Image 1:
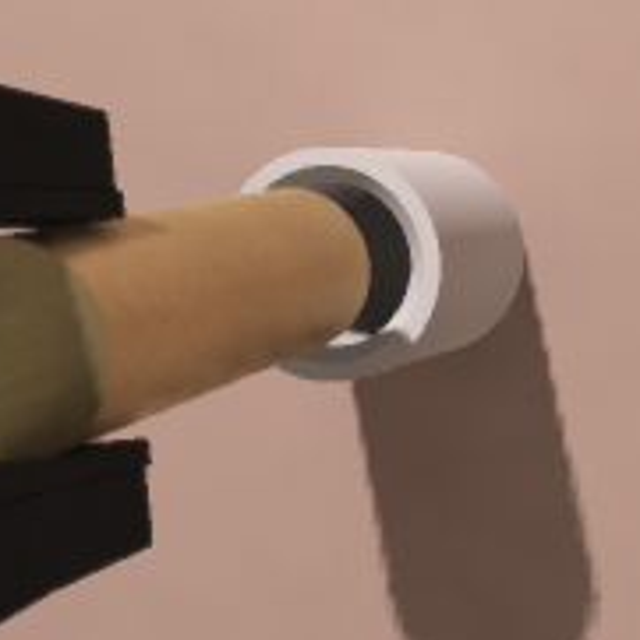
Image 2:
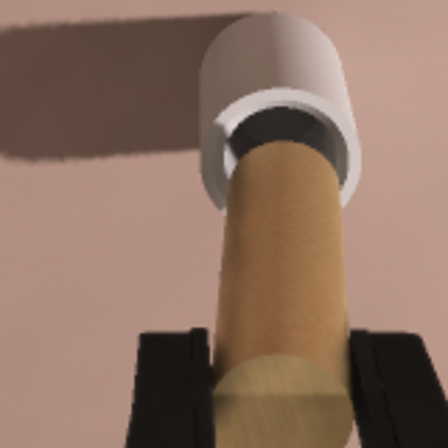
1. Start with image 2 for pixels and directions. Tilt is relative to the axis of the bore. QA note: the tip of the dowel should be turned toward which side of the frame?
Left
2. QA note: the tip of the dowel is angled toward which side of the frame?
Right
